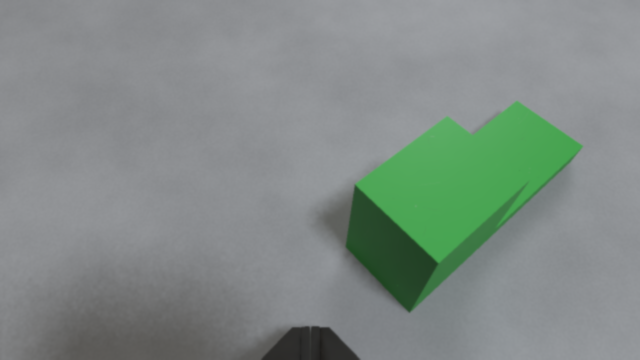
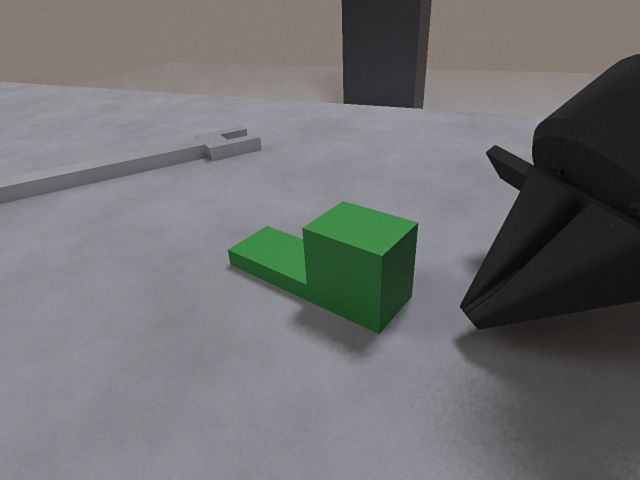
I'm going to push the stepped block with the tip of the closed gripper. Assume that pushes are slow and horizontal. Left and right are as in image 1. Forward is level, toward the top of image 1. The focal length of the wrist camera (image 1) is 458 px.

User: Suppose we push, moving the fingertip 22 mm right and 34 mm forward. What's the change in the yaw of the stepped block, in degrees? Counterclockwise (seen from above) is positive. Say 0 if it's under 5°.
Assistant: -8

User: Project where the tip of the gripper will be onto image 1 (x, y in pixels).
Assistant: (382, 222)

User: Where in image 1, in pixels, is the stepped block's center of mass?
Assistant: (449, 201)
